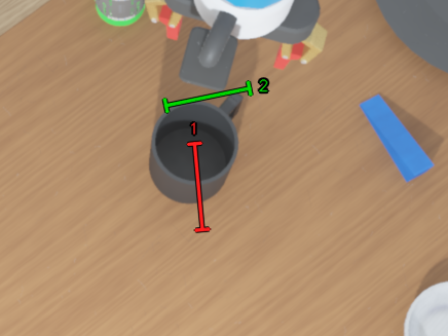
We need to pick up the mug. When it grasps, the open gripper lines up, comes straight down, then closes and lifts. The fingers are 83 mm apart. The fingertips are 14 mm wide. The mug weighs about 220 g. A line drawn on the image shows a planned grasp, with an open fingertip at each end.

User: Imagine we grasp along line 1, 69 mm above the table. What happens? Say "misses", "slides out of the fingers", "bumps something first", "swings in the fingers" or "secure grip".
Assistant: secure grip
